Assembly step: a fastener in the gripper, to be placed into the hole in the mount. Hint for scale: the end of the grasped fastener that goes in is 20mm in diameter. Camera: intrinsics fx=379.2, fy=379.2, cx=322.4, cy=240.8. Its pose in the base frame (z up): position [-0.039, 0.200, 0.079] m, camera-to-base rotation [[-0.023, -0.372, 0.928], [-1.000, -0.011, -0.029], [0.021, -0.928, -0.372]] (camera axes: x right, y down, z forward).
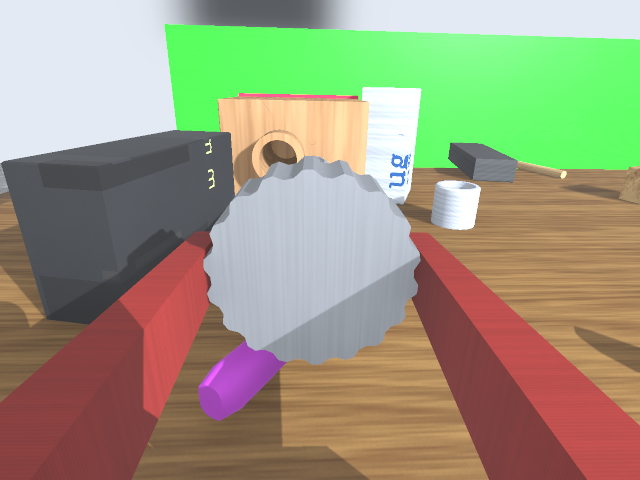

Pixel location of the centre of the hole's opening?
(278, 159)

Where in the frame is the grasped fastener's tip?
(313, 175)

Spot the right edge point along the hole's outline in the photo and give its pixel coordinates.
(296, 159)

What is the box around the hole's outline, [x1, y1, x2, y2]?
[259, 140, 296, 177]

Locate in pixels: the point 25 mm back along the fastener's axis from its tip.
(313, 188)

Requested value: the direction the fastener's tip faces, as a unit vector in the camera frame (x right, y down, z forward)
[-0.02, -0.37, 0.93]

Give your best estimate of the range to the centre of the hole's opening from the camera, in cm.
21.3 cm

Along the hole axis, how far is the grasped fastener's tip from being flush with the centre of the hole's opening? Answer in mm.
Unclear when looking along the axis: probably 18 to 41 mm. A side view would help.

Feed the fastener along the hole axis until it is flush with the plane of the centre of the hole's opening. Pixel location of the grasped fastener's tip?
(313, 165)

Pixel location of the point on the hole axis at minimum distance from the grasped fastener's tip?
(273, 169)

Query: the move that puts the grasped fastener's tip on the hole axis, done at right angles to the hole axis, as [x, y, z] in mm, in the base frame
[0.0, 19.2, 2.8]

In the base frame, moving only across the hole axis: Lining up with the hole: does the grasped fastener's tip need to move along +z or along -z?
+z

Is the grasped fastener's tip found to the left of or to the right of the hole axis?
right

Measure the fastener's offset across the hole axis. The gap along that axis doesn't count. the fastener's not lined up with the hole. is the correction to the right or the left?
to the left

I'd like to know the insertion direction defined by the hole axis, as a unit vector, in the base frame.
[1.00, 0.00, 0.00]

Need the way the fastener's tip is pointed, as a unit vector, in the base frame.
[1.00, 0.00, 0.00]

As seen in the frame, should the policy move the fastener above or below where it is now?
Above

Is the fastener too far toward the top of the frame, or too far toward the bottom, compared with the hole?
Too far toward the bottom
